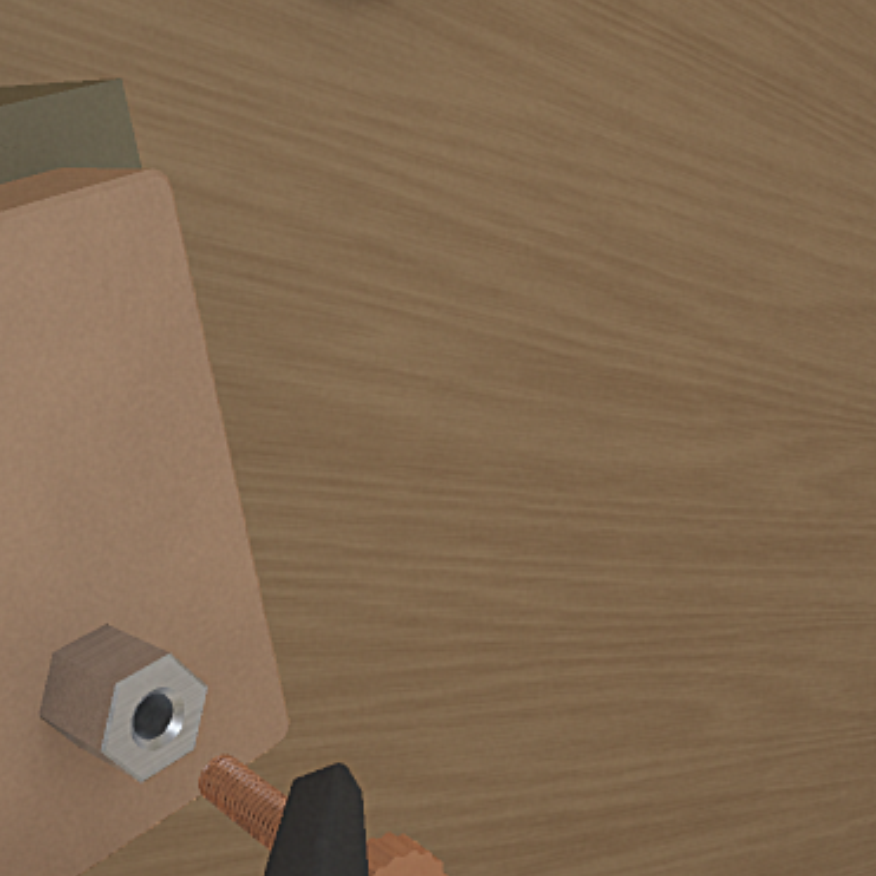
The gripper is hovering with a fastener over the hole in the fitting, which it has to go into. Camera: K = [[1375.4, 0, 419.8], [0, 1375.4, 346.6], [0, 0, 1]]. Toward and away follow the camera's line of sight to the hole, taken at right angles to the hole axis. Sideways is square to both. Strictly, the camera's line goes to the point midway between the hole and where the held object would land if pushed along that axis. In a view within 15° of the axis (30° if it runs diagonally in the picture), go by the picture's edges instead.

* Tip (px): [217, 776]
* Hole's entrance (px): [158, 718]
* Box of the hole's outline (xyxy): [137, 695, 177, 742]
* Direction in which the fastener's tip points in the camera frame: [-0.64, -0.19, 0.74]
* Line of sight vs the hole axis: 39 degrees
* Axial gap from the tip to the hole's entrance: 15.8 mm
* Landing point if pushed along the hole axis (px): [133, 730]
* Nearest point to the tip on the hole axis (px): [243, 762]
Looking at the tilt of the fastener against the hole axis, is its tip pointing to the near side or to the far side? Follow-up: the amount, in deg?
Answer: 0 degrees
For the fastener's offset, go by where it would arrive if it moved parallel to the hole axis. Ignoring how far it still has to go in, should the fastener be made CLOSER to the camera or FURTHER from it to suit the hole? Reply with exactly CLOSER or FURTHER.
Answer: FURTHER
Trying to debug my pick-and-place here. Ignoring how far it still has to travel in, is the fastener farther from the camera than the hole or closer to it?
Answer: Closer
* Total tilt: 6 degrees
